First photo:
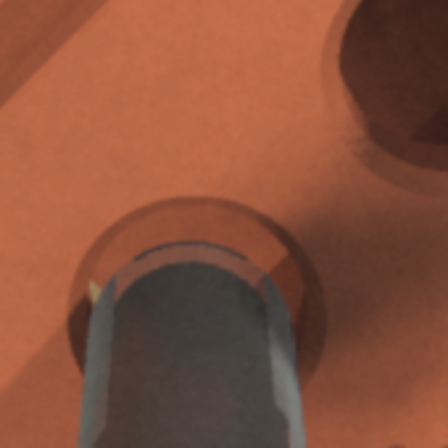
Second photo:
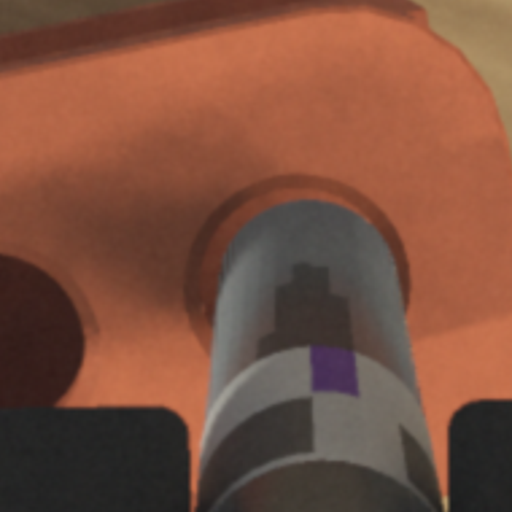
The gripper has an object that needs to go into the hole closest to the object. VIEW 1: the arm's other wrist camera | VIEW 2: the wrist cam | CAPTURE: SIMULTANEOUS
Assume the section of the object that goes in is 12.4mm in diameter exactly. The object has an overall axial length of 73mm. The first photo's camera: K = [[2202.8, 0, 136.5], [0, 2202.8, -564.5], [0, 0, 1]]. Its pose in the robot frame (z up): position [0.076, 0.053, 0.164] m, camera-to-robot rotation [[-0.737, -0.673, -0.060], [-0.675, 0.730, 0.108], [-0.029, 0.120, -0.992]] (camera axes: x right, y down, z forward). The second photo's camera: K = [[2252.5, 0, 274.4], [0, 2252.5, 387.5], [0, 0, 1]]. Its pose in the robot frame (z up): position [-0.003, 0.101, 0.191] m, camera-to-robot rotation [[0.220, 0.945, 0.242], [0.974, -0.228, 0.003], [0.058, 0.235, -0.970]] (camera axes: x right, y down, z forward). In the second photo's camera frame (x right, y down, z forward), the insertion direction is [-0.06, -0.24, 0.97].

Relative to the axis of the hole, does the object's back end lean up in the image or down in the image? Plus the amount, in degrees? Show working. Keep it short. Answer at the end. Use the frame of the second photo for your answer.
Tip at (307, 283)
30 mm back along its center line: (314, 421)
If it were straight, that would be at (346, 384)
The difference has a component of 36.4 px down in the image
At about 17.17 px/mm, that's 36.4 / 17.17 = 2.1 mm
Its back end leans asin(2.1 / 30) = 4° that way, so its tip points up in the image
Answer: 4° down
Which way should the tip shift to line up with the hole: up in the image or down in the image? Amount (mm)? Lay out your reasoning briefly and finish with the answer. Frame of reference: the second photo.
Tip at (307, 283), hole at (297, 287)
Gap along the axis ≈ 0.7 mm
Pushed straight in, it lands at (307, 281)
Its miss has a component of 5.0 px up in the image
Scale that way ≈ 14.12 px/mm
Offset = 5.0 / 14.12 = 0.4 mm
Answer: 0.4 mm down
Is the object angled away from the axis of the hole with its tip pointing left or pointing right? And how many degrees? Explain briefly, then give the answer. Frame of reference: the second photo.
Tip at (307, 283)
30 mm back along its center line: (314, 421)
If it were straight, that would be at (346, 384)
The difference has a component of 31.6 px left
At about 17.64 px/mm, that's 31.6 / 17.64 = 1.8 mm
Its back end leans asin(1.8 / 30) = 3° that way, so its tip points right
Answer: 3° right
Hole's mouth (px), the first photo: (196, 319)
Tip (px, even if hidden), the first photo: (190, 335)
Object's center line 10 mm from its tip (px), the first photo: (191, 413)
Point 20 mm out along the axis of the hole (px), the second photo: (319, 349)
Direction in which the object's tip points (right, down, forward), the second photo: [0.00, -0.30, 0.95]
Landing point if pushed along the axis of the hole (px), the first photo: (190, 329)
